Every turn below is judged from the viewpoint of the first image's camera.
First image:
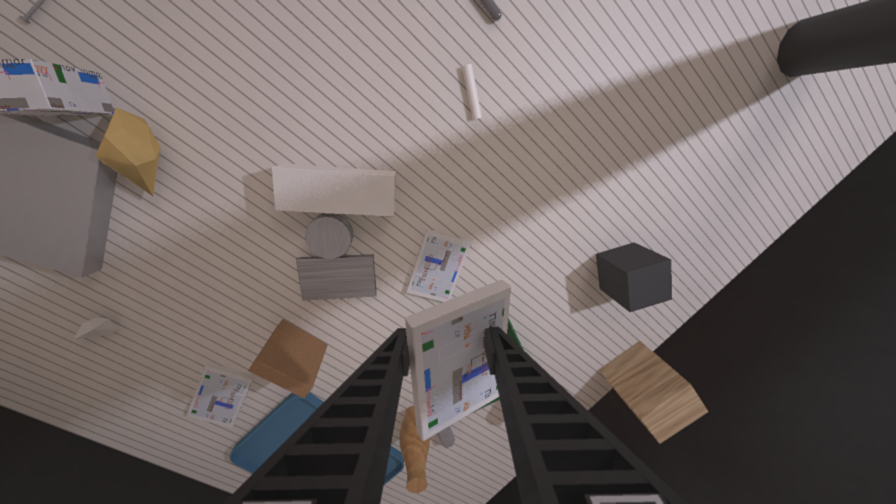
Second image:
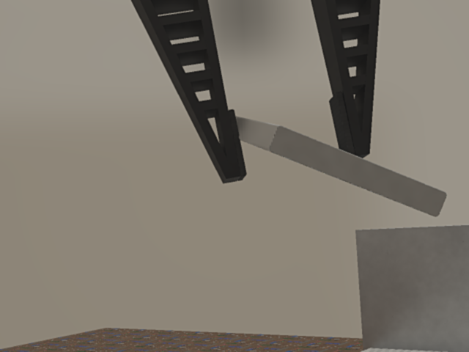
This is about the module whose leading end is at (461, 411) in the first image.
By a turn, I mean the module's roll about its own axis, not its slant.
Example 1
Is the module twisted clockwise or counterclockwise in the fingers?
Counterclockwise
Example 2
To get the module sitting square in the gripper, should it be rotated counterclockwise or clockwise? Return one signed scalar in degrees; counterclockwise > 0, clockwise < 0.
-31
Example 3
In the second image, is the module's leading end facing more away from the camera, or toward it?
Toward
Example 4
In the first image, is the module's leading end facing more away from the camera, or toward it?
Away
